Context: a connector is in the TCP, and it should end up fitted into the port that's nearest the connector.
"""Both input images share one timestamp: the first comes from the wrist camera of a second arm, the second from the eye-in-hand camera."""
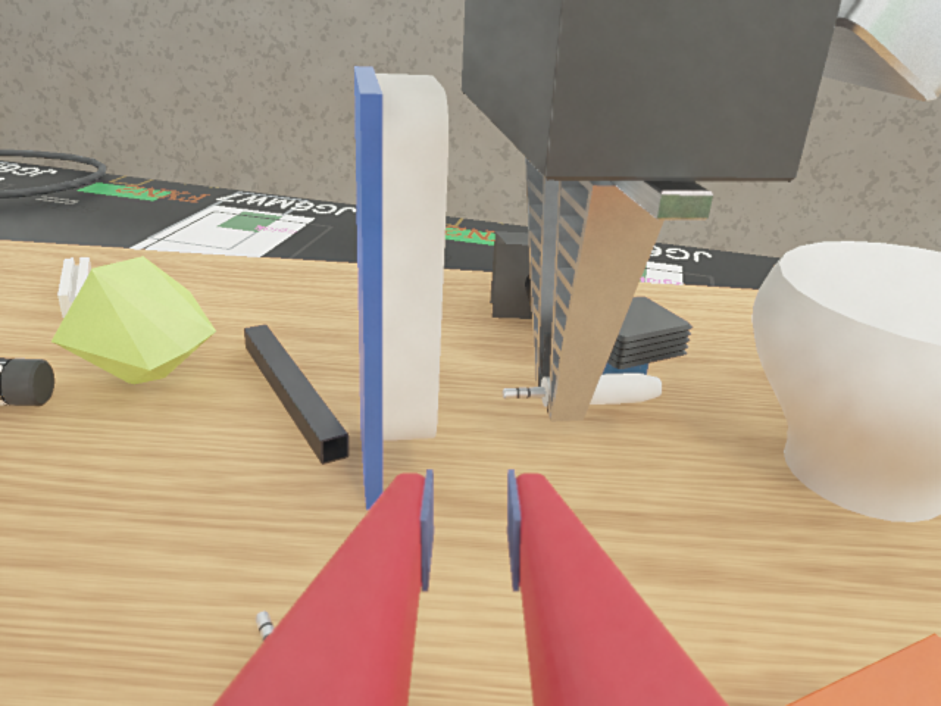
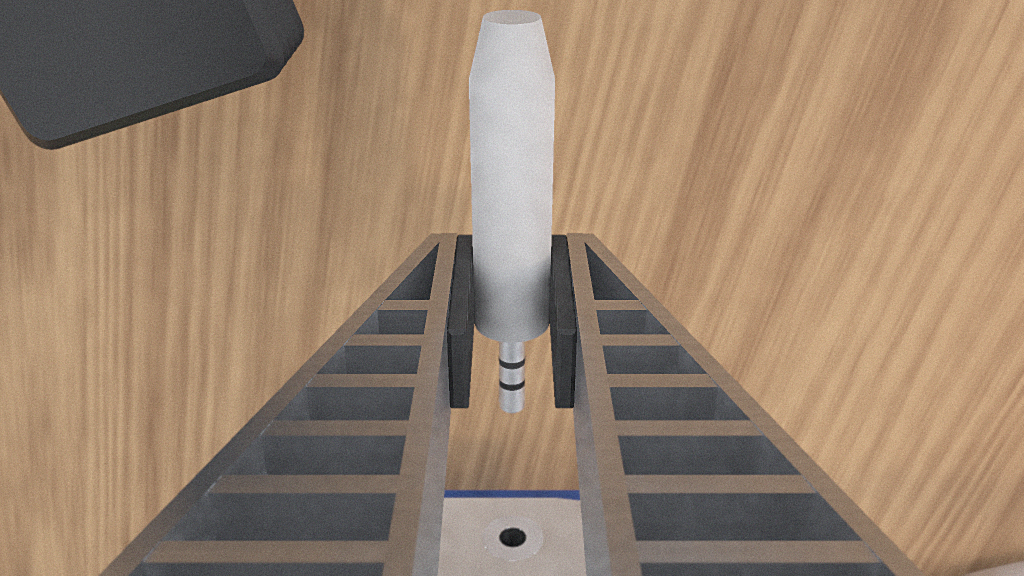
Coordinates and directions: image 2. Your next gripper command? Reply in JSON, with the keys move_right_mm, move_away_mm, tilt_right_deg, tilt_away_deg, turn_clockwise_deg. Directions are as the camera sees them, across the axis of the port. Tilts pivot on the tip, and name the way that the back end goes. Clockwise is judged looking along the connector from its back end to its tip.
{"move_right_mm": 0.1, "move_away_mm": -0.2, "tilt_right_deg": 0, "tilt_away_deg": 0, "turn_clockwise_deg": 0}
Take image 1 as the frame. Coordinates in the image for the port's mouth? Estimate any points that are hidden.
(429, 396)
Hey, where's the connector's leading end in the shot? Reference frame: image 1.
(503, 393)
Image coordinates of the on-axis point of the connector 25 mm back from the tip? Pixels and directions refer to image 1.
(577, 390)
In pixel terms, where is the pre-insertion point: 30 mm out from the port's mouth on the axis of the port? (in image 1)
(520, 392)
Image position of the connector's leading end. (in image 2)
(512, 407)
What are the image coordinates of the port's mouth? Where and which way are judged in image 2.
(512, 537)
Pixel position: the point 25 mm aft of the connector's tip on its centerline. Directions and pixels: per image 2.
(512, 246)
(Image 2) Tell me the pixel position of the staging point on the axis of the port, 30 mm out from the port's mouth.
(512, 373)
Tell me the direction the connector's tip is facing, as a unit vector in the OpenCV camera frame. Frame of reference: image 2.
[0.00, 0.86, 0.50]
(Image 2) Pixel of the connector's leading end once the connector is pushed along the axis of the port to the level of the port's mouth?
(512, 536)
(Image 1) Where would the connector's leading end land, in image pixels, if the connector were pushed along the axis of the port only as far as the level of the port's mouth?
(429, 396)
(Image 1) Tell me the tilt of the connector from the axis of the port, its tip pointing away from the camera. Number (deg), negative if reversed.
0
